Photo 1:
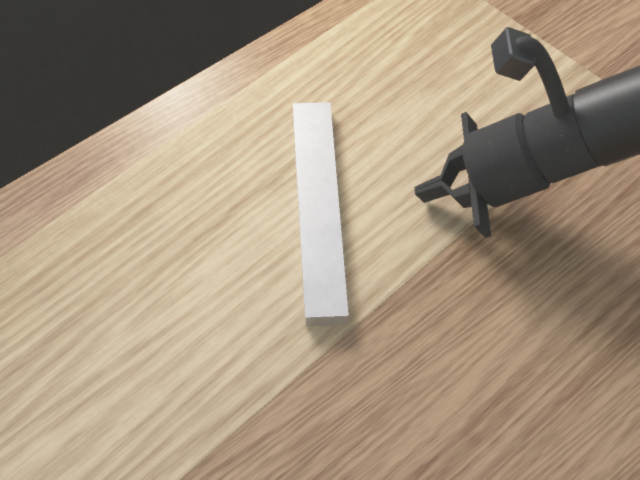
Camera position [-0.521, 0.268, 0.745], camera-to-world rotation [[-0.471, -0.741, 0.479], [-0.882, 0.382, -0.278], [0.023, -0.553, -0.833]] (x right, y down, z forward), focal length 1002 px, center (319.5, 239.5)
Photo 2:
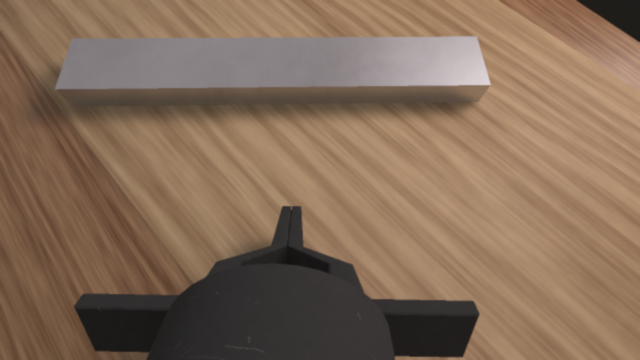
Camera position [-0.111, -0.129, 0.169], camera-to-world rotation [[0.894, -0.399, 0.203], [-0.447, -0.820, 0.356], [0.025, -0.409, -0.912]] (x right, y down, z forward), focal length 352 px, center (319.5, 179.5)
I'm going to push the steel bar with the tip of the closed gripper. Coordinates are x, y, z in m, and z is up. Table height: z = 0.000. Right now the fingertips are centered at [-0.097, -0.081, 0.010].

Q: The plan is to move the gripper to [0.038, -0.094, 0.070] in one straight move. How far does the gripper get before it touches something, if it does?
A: All the way
